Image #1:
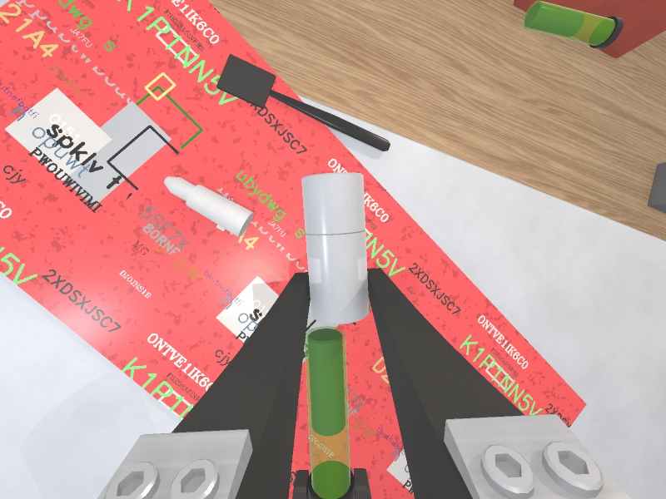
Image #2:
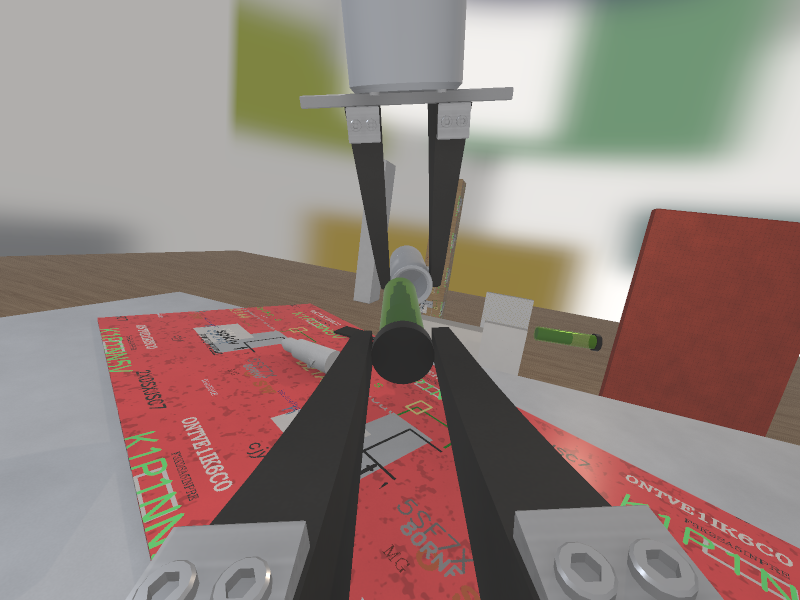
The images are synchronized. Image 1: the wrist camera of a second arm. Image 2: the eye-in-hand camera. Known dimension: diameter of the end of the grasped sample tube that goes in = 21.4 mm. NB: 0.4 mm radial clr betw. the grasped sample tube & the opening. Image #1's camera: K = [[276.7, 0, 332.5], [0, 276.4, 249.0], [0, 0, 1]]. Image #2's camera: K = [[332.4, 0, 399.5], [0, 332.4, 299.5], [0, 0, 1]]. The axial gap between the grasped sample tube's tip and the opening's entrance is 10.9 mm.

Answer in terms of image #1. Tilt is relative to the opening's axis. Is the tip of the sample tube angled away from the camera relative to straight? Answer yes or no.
yes
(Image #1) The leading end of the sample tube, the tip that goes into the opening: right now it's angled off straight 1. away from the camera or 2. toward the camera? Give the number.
1
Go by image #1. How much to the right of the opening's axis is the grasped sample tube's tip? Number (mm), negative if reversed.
-8.6
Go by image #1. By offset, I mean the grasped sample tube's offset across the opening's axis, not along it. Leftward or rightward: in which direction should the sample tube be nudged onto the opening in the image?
Rightward
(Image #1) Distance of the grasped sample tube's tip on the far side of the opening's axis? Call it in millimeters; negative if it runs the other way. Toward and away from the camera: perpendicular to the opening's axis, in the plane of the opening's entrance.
1.0
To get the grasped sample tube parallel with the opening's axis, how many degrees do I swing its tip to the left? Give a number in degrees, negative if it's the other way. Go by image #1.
1
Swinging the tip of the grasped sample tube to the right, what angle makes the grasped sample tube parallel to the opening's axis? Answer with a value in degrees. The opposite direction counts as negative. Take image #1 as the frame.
-1
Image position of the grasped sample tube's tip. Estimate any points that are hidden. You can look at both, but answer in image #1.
(324, 333)
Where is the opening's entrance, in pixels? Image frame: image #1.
(340, 312)
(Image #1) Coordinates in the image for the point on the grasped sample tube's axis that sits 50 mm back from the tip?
(328, 422)
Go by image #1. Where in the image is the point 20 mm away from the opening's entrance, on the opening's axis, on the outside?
(342, 349)
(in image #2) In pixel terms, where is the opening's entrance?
(411, 285)
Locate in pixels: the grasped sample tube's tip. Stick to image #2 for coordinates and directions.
(399, 292)
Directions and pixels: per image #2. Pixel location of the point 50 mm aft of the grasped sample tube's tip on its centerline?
(401, 319)
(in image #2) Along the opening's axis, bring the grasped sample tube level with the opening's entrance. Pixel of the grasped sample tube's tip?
(399, 287)
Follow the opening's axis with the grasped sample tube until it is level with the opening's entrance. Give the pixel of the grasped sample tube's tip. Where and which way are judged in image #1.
(323, 313)
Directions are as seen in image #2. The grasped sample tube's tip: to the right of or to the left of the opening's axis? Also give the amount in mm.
Left, 8.6 mm
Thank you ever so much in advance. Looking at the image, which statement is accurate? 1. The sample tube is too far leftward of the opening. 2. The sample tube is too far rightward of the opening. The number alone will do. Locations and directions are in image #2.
1
